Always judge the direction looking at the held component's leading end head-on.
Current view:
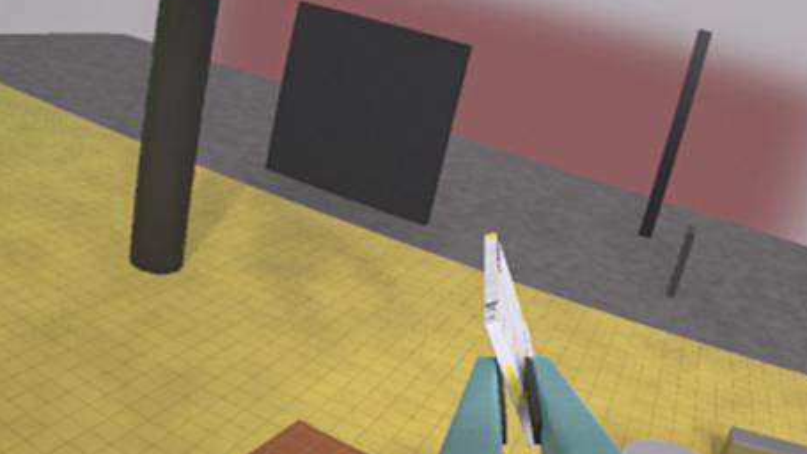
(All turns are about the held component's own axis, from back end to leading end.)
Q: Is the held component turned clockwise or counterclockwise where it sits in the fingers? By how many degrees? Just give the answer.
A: 18 deg clockwise

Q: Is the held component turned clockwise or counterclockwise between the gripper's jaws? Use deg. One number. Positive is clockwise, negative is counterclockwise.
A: 18
